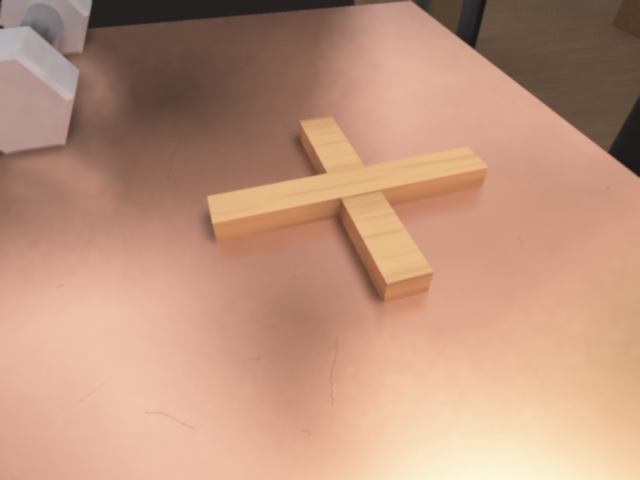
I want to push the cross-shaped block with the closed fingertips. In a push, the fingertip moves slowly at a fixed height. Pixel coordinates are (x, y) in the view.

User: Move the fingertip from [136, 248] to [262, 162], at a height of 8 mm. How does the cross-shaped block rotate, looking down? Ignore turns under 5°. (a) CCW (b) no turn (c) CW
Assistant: c
